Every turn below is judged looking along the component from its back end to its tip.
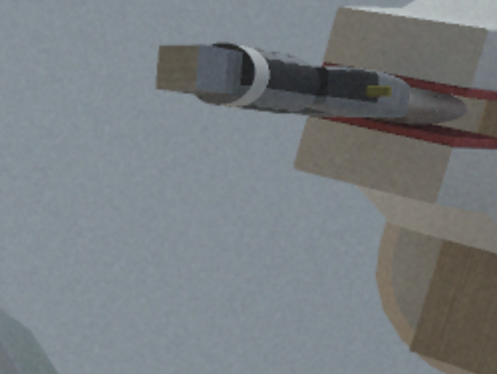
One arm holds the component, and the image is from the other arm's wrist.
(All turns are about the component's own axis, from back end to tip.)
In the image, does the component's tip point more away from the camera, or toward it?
toward
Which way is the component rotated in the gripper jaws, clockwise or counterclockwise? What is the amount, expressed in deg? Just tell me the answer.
clockwise, 11 degrees
